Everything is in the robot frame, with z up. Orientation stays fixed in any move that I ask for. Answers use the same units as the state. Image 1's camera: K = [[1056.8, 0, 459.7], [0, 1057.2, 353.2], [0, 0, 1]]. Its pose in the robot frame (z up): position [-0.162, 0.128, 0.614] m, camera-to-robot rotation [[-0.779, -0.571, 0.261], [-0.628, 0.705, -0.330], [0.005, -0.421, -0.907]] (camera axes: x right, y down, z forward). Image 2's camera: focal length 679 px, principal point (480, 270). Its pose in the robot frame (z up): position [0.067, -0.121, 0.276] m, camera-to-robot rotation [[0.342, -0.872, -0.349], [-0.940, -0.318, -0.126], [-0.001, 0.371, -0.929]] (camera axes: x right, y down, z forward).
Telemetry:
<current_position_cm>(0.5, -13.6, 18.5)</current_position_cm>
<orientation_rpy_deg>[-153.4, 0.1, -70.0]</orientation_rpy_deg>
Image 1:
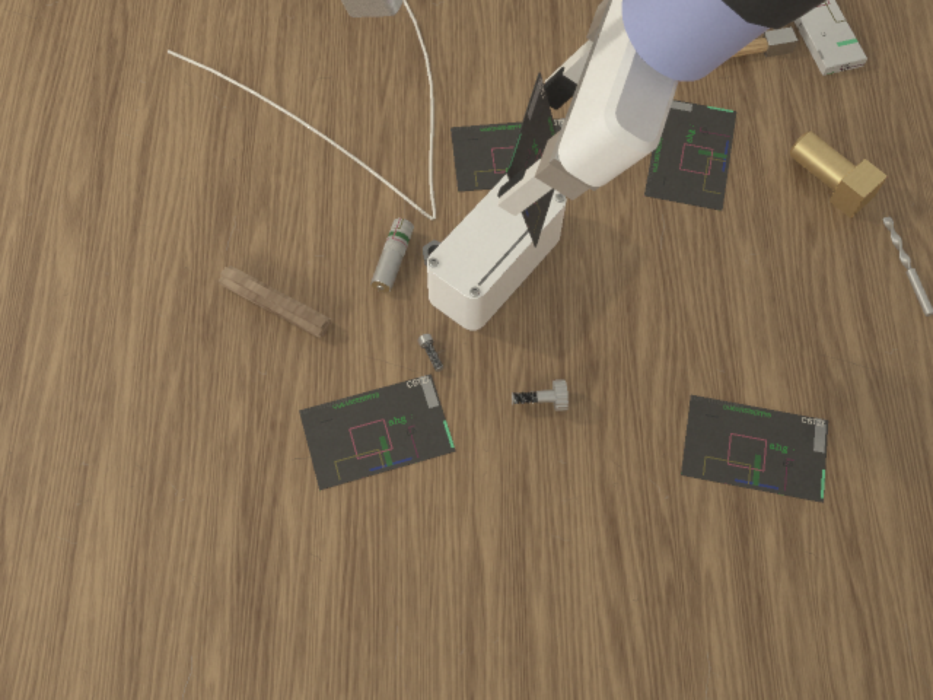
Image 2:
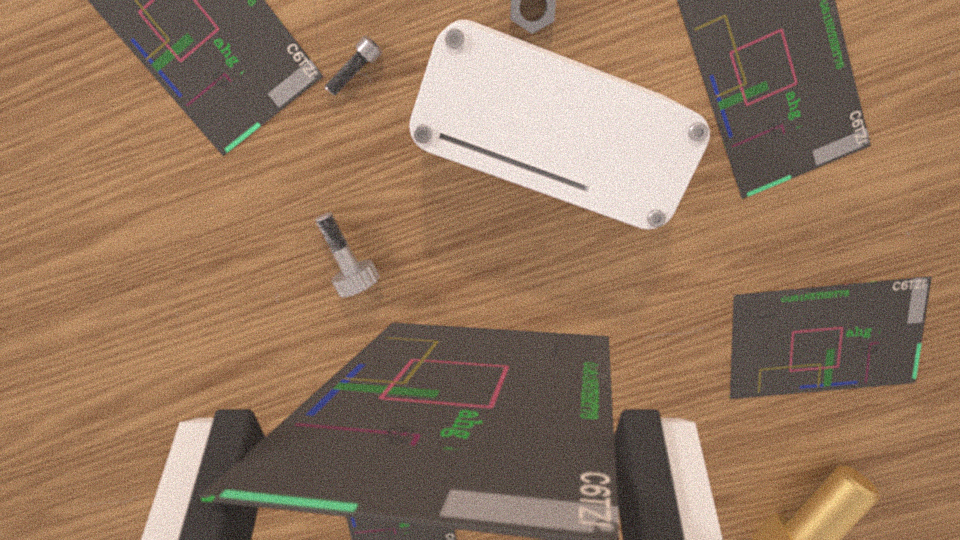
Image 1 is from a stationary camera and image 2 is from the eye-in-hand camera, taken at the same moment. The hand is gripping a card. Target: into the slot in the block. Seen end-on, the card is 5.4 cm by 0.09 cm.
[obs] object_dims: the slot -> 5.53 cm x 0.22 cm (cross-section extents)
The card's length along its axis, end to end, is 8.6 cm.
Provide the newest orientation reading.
[-153.4, 0.1, -70.0]
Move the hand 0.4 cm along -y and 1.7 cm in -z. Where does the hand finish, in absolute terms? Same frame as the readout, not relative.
(0.5, -14.0, 16.8)
